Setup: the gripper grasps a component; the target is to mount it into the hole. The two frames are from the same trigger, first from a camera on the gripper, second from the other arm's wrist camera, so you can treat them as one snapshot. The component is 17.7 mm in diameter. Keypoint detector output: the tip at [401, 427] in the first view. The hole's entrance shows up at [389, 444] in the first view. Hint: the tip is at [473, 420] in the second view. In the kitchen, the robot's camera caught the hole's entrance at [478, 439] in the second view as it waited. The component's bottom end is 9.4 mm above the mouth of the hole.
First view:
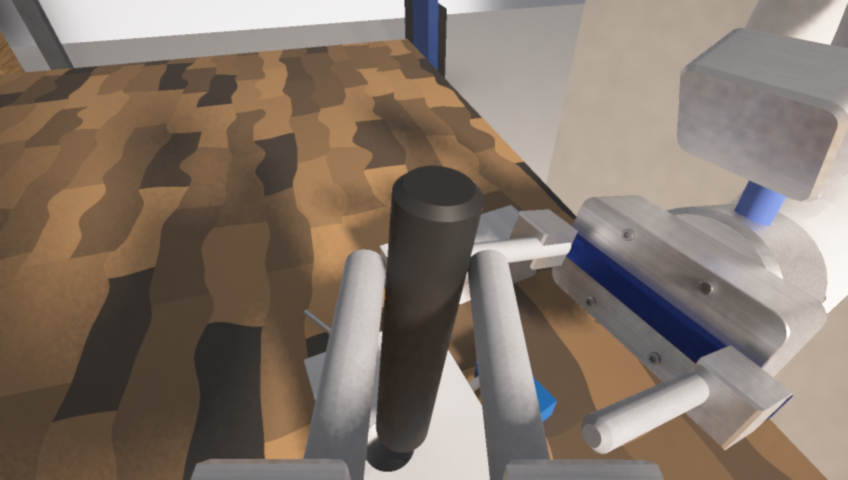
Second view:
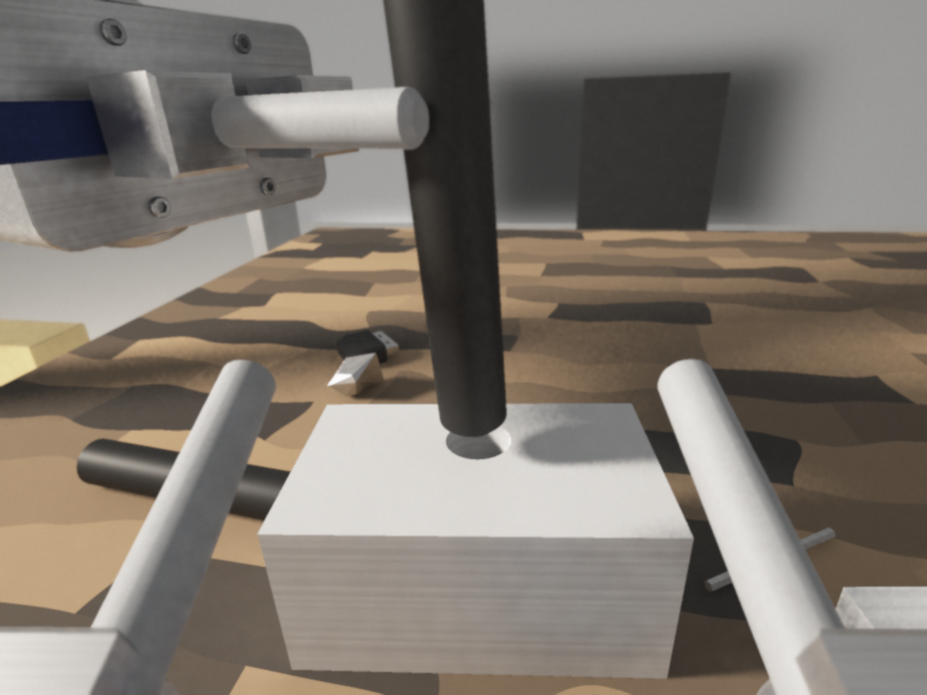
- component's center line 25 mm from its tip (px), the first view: [407, 388]
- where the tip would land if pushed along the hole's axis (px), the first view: [402, 440]
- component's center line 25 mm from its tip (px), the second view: [465, 337]
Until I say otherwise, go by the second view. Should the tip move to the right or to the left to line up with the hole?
right
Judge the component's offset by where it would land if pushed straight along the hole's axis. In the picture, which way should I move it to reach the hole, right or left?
right
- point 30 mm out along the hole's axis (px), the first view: [383, 399]
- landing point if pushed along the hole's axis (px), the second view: [474, 450]
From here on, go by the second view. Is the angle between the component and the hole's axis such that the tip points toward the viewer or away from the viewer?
away
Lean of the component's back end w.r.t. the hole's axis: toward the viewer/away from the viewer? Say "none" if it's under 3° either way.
toward
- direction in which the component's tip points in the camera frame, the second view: [0.08, 0.86, 0.50]
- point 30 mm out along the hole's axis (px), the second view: [475, 341]
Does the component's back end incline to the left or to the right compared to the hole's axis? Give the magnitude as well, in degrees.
2.9° left
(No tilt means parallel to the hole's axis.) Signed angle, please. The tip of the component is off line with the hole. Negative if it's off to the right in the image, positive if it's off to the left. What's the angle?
-2.9°
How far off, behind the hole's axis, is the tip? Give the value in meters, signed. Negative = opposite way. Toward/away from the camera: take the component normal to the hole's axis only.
-0.005
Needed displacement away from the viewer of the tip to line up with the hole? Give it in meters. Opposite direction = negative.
0.005
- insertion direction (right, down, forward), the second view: [0.03, 0.91, 0.42]
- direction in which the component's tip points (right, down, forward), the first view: [-0.11, 0.76, 0.64]
